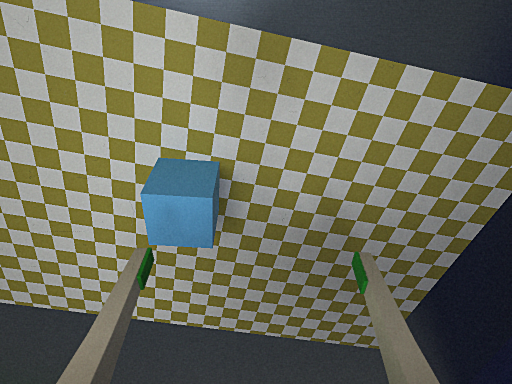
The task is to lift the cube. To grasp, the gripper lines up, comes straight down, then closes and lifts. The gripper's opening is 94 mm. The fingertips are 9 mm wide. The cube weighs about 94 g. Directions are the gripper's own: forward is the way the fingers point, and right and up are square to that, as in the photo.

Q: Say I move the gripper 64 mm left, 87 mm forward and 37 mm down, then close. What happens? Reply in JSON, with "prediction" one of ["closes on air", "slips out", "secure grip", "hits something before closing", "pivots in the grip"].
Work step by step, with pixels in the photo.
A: Open fingertips: [107, 200] and [231, 203]
Their height above the table: 24 mm
Way in: clear.
The fingers overlap it by 23 mm from their tips.
Width at the pads: 46 mm
Once gripped, the pads press on it head-on.
Weight: about 94 g
Center of mass: [185, 202], 1 mm horizontally from the middle of where it's gripped
The pads can hold that.
Answer: {"prediction": "secure grip"}
